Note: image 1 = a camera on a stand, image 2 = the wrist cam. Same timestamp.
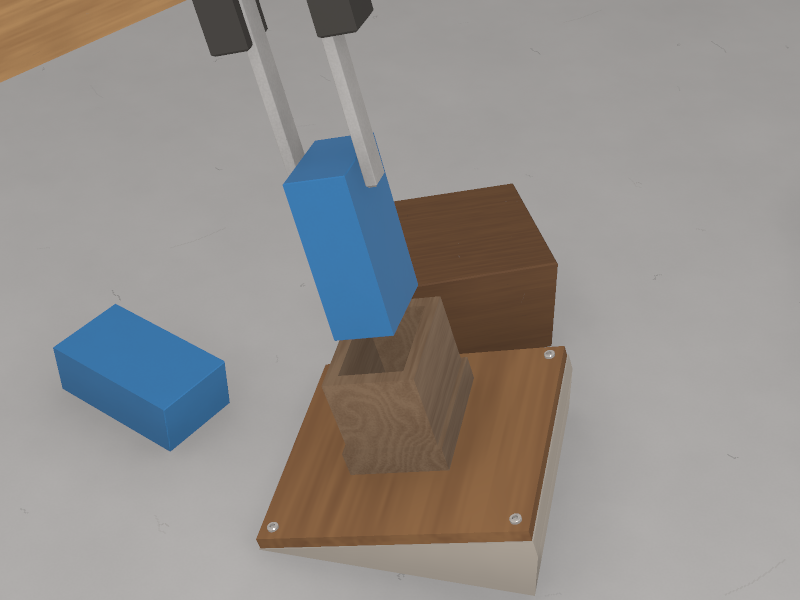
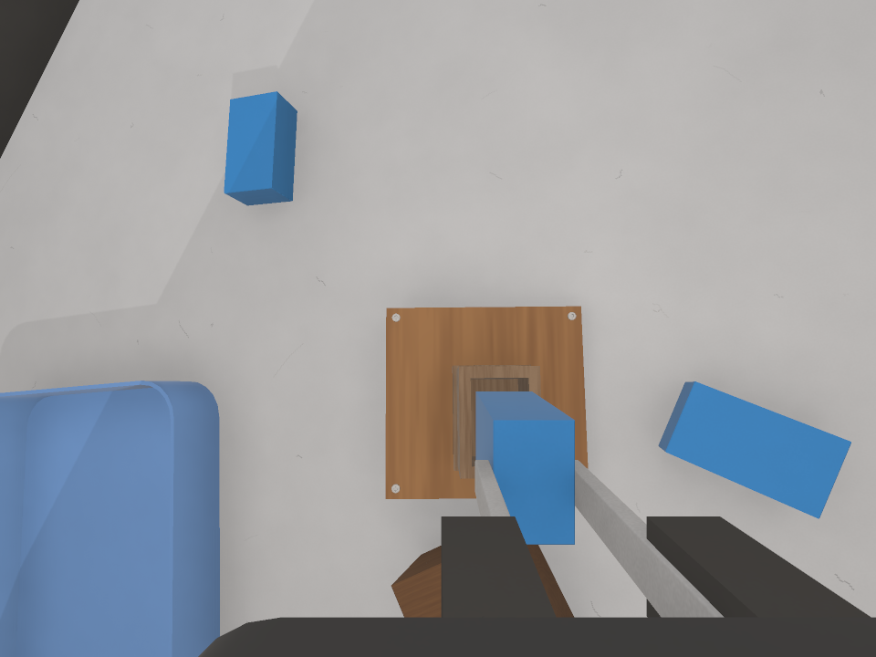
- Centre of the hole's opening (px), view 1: (382, 340)
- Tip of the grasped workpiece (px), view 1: (377, 312)
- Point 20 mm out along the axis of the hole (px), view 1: (367, 299)
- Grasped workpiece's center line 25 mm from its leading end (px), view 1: (359, 256)
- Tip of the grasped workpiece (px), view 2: (503, 434)
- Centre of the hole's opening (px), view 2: (500, 421)
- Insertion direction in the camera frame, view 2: [0.01, 0.12, 0.99]
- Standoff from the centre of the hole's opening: 9.7 mm
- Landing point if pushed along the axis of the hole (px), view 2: (501, 432)
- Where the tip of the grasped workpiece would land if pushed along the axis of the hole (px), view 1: (384, 332)

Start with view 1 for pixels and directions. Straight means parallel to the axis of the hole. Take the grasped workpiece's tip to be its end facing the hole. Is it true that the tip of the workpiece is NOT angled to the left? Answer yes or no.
no

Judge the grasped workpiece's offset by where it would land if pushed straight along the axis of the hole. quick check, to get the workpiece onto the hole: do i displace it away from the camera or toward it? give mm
toward the camera, 4.2 mm

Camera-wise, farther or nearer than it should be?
Farther

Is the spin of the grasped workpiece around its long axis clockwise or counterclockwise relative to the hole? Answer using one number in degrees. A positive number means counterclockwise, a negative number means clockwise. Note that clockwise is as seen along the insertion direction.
-0.5

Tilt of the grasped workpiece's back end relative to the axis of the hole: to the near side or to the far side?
Far side
